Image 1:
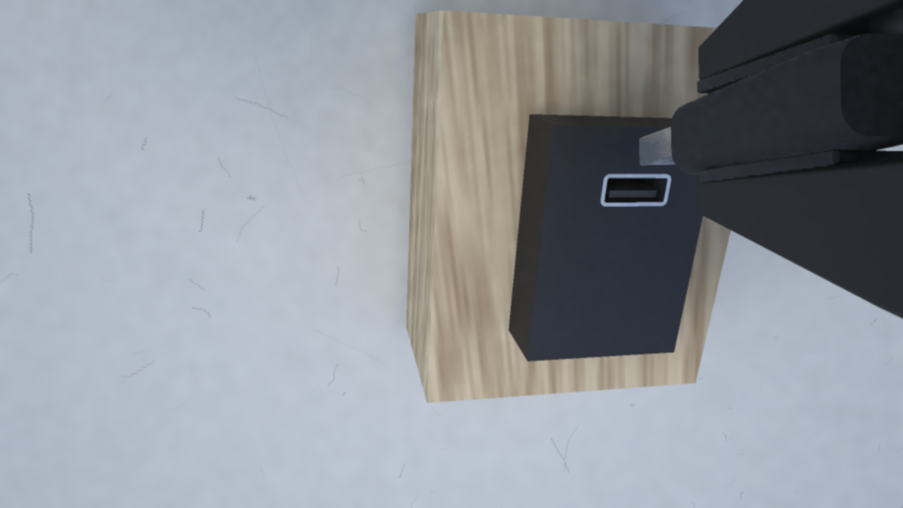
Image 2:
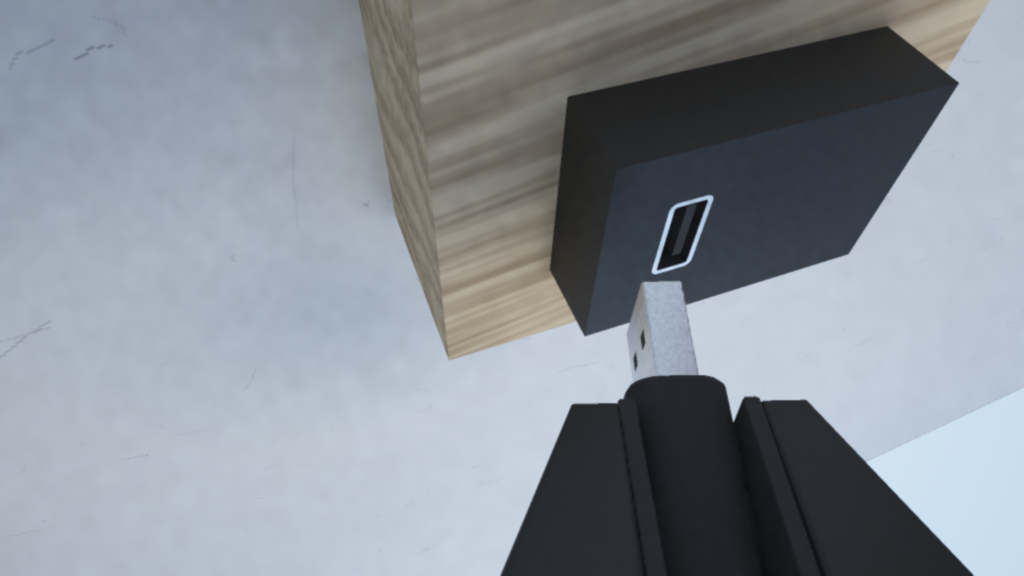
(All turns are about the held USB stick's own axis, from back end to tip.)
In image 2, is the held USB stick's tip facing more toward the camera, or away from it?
Away
